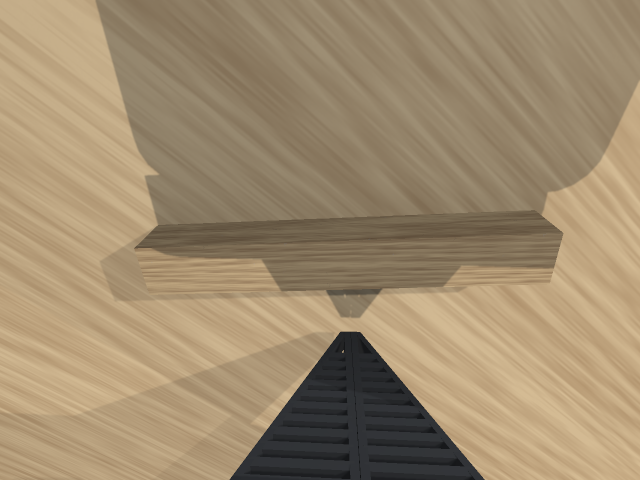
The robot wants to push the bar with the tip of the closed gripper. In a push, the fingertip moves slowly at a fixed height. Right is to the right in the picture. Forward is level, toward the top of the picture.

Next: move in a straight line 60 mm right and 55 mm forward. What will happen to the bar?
It slides, and turns counterclockwise by about 15° (seen from above).
